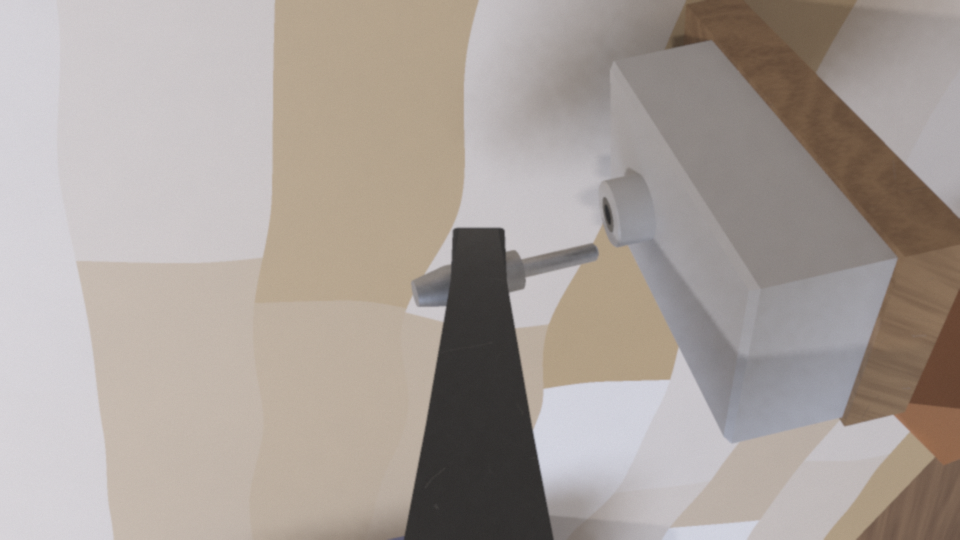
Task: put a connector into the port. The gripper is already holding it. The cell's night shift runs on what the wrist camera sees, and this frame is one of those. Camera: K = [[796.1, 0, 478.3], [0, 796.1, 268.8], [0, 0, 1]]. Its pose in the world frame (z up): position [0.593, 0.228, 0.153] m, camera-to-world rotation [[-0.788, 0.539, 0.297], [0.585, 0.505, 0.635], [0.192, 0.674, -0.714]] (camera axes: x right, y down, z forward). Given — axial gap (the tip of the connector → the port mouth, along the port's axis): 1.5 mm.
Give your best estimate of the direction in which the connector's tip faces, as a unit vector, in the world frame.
[-0.78, 0.60, -0.15]
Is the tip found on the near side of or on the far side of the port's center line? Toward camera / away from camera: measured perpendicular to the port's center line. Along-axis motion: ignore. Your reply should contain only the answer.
far side
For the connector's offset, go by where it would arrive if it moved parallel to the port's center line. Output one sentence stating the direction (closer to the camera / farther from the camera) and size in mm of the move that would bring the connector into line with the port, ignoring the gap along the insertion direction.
Move it 12 mm closer to the camera.
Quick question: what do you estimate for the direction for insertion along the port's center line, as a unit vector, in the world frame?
[-0.87, 0.50, 0.00]
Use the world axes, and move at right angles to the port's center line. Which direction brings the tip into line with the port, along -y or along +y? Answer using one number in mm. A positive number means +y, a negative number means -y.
-11
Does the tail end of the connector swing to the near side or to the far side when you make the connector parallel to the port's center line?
far side
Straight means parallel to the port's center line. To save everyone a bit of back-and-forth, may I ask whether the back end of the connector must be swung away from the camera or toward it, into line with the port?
Away
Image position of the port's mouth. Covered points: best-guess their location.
(608, 214)
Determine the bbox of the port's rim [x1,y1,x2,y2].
[604, 204, 611, 225]
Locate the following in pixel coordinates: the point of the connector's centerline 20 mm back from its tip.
(509, 271)
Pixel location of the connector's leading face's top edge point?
(594, 245)
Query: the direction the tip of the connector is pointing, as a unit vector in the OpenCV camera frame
[0.94, -0.22, 0.26]
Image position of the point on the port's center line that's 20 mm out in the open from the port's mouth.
(510, 236)
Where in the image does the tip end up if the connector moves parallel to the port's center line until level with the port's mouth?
(602, 249)
